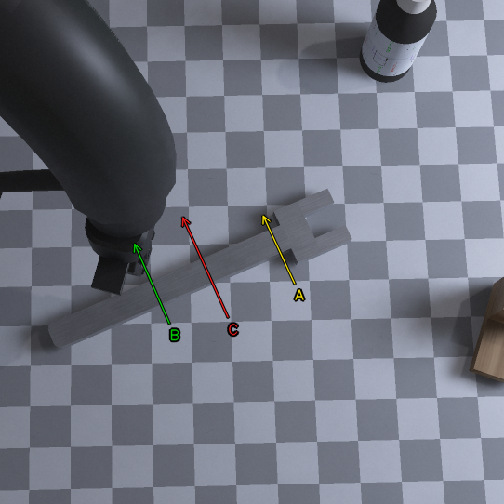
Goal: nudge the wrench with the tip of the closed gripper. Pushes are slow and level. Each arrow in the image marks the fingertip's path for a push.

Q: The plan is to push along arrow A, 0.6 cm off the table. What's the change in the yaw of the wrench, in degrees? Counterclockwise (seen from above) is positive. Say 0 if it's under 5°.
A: 19
